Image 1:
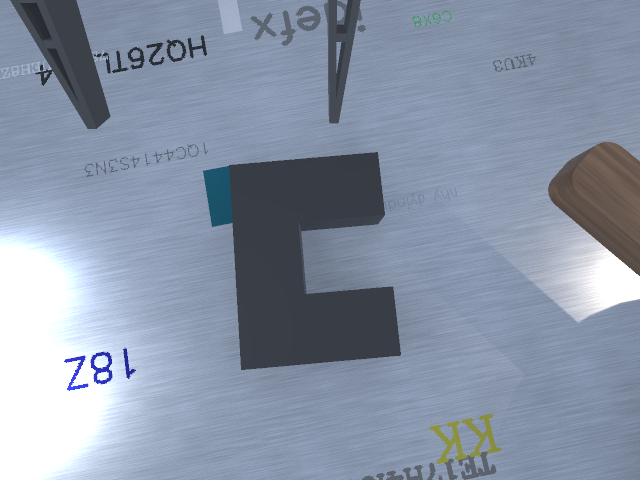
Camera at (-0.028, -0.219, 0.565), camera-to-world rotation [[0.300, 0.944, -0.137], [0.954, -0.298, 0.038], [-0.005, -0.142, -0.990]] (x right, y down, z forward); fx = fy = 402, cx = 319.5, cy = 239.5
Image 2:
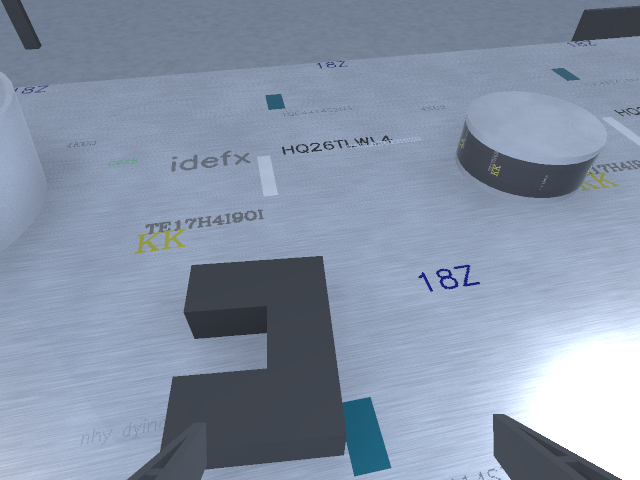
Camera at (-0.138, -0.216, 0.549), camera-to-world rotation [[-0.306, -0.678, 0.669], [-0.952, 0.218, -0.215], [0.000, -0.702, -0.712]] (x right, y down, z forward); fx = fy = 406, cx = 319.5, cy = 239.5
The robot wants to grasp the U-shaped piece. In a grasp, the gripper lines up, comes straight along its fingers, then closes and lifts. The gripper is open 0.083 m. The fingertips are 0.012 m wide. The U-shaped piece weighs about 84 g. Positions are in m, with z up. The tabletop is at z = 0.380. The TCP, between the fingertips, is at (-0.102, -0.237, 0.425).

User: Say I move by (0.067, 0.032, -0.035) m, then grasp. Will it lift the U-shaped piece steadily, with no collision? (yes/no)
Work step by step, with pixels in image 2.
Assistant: Open fingertips: (130, 342) and (318, 337)
Their height above the table: 0.010 m
Way in: a finger hits the U-shaped piece at (319, 366).
Answer: no
